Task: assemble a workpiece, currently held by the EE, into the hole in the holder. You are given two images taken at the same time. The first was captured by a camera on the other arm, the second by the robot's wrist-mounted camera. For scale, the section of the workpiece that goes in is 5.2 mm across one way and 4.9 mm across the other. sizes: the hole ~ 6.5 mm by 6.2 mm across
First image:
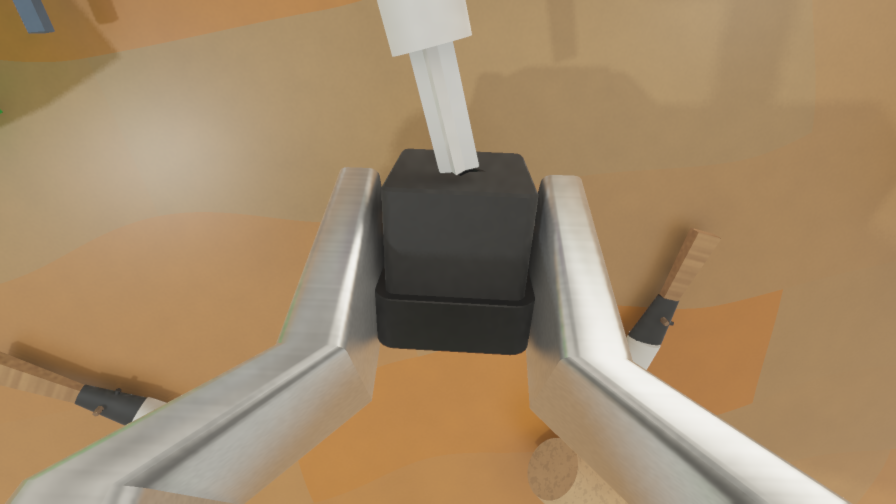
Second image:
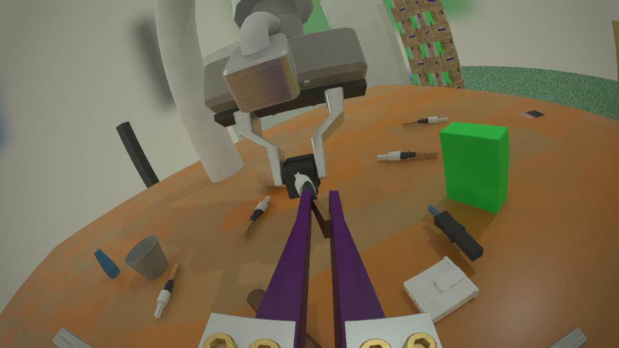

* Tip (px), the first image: (460, 168)
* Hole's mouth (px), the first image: (461, 168)
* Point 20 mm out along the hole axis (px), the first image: (469, 5)
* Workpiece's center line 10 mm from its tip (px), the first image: (441, 86)
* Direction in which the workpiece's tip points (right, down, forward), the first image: [0.23, 0.86, 0.45]
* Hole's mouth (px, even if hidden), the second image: (300, 183)
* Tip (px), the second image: (298, 175)
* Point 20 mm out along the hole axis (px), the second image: (298, 197)
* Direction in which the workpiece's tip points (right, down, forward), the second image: [-0.23, -0.31, 0.92]
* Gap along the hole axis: 2 mm
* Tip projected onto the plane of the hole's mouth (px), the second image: (298, 174)
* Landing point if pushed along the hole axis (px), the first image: (459, 181)

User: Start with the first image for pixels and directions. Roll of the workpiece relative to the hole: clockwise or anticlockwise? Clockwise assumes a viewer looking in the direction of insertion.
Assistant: Clockwise

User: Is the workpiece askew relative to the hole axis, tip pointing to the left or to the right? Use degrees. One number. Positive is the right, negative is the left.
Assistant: +15

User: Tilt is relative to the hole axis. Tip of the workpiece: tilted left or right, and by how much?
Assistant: Right by 15°

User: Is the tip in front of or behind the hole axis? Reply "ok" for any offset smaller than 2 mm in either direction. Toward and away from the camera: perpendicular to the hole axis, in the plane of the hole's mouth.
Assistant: In front

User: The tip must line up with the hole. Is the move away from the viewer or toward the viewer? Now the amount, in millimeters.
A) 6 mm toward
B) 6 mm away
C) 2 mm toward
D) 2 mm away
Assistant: B
